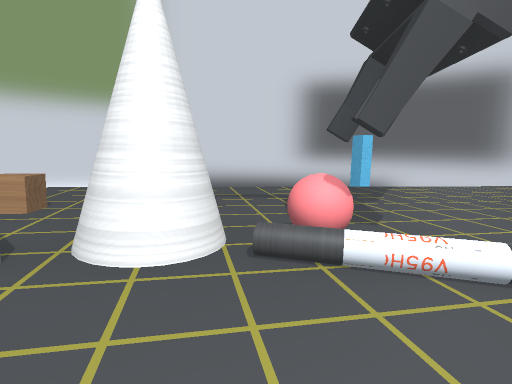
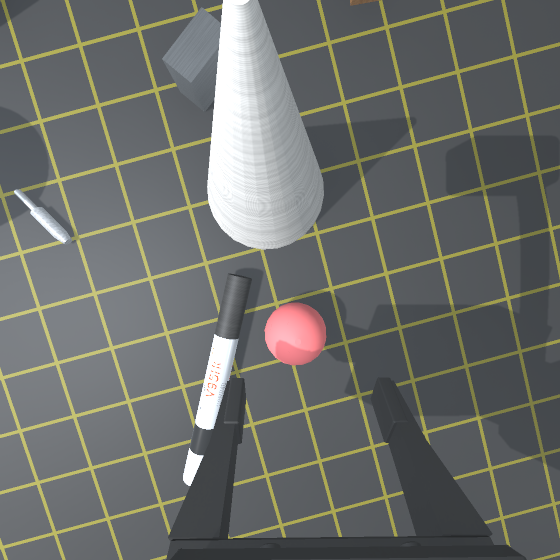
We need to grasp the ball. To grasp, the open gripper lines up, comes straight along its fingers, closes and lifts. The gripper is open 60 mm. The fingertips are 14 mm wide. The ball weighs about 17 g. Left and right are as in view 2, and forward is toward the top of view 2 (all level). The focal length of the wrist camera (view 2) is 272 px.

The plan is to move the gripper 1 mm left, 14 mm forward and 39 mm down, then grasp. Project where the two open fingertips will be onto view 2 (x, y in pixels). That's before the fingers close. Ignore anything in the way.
(251, 337) and (349, 337)

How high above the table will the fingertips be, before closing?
23 mm

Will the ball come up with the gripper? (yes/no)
yes

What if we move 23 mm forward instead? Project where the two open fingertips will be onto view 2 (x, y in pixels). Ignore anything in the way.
(245, 340) and (374, 340)

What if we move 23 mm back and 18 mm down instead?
(249, 415) and (360, 414)
